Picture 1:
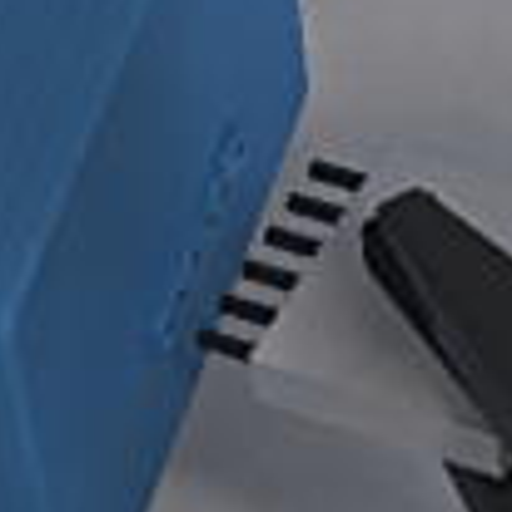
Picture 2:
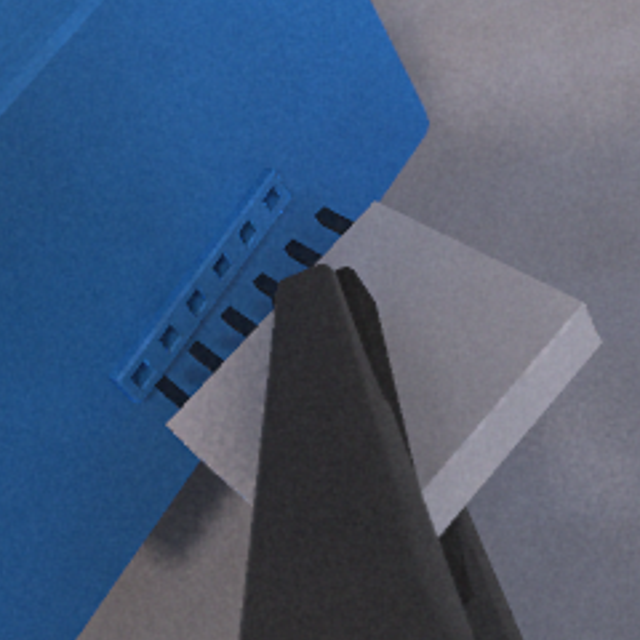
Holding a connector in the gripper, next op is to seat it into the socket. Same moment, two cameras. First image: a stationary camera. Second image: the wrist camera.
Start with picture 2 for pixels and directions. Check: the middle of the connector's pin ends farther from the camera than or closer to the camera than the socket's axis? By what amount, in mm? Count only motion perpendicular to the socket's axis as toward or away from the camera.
closer, 0.1 mm
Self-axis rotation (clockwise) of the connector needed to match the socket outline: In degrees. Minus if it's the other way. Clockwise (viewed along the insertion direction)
0.5
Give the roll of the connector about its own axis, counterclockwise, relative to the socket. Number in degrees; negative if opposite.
0.5
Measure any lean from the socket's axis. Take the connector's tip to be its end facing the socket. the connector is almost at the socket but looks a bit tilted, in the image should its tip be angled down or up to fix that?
its tip should be angled down.
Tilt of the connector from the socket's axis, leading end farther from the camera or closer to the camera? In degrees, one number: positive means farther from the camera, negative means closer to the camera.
4.9
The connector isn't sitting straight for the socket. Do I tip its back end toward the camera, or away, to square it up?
Away
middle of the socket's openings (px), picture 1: (205, 242)
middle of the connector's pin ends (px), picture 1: (256, 251)
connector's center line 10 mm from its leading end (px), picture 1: (343, 278)
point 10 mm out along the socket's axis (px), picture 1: (299, 256)
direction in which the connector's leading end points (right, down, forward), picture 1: [-0.91, -0.33, 0.26]
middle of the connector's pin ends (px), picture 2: (244, 297)
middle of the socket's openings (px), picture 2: (211, 284)
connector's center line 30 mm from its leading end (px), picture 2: (439, 430)
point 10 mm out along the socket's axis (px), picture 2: (275, 307)
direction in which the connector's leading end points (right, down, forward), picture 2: [-0.57, -0.33, 0.75]
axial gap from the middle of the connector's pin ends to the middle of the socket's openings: 5.5 mm
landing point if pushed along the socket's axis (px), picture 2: (210, 285)
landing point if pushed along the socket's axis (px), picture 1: (204, 243)
